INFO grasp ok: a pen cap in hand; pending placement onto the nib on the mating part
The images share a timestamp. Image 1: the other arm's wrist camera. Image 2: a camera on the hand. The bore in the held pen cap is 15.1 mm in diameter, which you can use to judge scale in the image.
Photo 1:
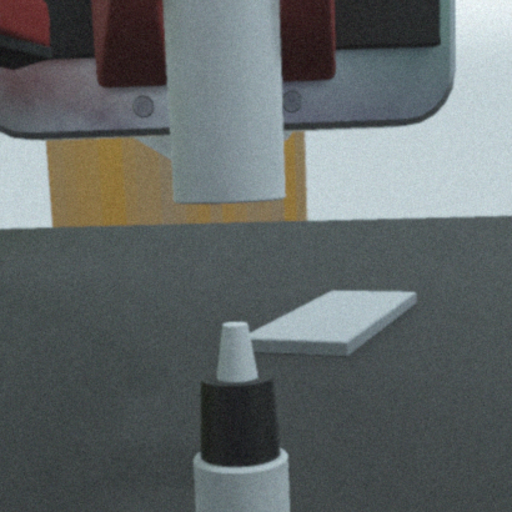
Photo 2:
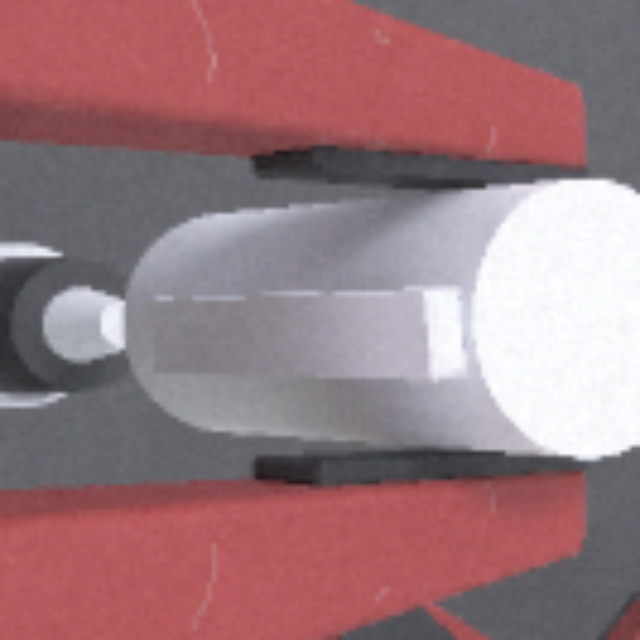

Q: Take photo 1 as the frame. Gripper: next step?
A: It's lined up and straight, so slide it straight on.

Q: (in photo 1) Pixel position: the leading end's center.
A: (229, 200)

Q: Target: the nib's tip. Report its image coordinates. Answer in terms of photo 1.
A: (235, 324)

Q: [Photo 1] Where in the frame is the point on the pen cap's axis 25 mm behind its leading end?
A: (222, 40)

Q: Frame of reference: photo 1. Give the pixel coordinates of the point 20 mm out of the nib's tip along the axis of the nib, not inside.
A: (229, 203)

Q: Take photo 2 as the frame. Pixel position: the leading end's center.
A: (230, 323)

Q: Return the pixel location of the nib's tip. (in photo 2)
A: (123, 324)

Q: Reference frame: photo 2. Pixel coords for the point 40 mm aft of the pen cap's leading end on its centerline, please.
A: (507, 319)

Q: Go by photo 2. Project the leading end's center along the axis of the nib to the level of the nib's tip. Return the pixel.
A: (123, 324)

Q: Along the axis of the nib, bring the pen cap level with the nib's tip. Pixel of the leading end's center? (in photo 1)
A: (235, 324)
